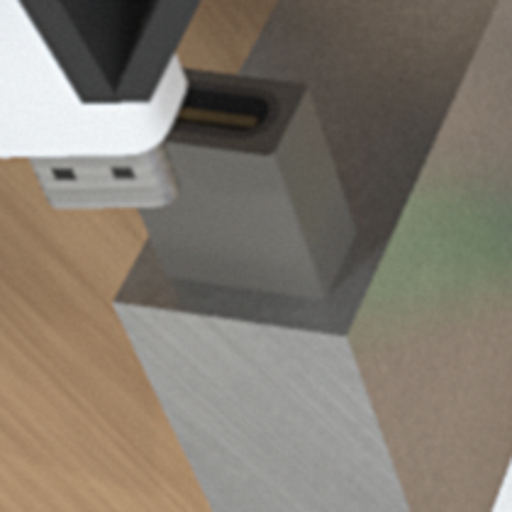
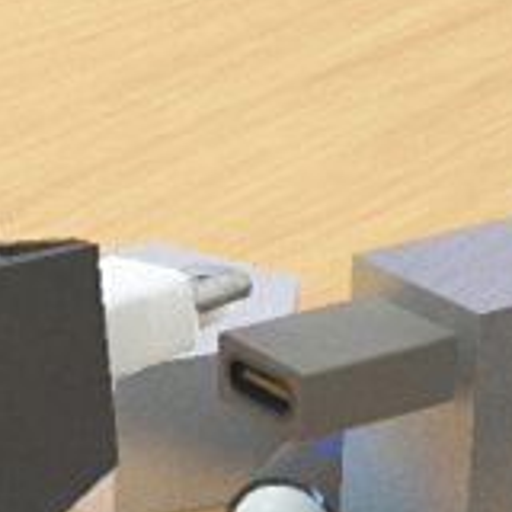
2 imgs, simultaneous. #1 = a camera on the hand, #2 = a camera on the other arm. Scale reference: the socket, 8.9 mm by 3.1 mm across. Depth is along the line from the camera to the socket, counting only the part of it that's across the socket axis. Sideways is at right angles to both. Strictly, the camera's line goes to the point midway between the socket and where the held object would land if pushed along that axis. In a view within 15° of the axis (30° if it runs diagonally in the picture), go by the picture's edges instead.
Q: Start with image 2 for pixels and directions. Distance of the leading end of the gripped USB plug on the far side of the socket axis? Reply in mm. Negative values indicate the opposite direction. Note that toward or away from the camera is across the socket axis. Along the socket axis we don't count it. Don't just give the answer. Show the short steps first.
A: Image 2: tip at [223, 277], socket at [259, 386]
Image 1: tip at [115, 195], socket at [205, 108]
Let g be the gap along the axis, d the offset away from image 2's camera, and s the offset downward in image 2
s ≈ -9.5 mm
In image 2 it looks 0.7 mm out along the axis: 0.83 g + 0.55 d + 0.01 s = 0.7
In image 1 it looks -6.8 mm across the axis (right is positive): 0.98 d + 0.22 s = -6.8
Solving: g = 4.1 mm, d = -4.8 mm
Final answer: -4.8

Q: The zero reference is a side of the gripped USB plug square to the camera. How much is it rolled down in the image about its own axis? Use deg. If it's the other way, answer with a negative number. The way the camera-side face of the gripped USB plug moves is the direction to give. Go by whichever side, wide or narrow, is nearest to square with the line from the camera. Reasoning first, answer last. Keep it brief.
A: Across its tip, its midline runs from [221, 263] to [225, 292]
Square to the camera, that would run from [218, 263] to [228, 292]
So it's rolled about 18° down in the image
Final answer: +18

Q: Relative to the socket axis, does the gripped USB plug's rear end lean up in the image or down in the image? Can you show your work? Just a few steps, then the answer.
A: Tip at [223, 277]
10 mm back along its center line: [125, 312]
If it were straight, that would be at [121, 302]
The difference has a component of 10.9 px down in the image
At about 12.44 px/mm, that's 10.9 / 12.44 = 0.9 mm
Its rear end leans asin(0.9 / 10) = 5° that way, so its tip points up in the image
Final answer: down

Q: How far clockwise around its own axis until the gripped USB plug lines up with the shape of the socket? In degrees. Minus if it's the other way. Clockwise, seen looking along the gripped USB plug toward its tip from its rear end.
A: +10
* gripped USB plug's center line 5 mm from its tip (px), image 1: [92, 139]
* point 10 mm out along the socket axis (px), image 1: [166, 7]
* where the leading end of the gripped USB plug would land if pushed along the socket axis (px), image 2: [263, 268]
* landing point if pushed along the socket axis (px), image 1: [133, 234]

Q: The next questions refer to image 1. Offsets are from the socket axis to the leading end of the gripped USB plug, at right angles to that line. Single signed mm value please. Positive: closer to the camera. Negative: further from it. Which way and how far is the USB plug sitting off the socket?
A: 8.0
